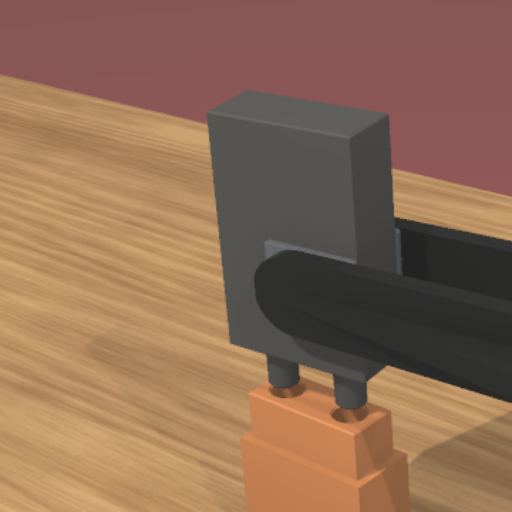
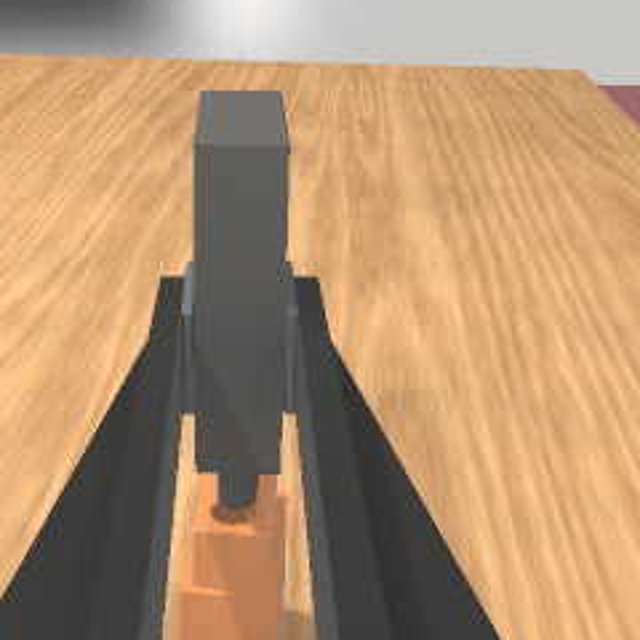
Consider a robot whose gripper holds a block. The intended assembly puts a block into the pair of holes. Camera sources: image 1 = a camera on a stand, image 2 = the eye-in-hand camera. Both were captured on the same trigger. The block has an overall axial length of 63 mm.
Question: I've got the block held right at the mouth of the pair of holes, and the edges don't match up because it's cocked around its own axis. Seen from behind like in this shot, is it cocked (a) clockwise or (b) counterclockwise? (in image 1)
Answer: b
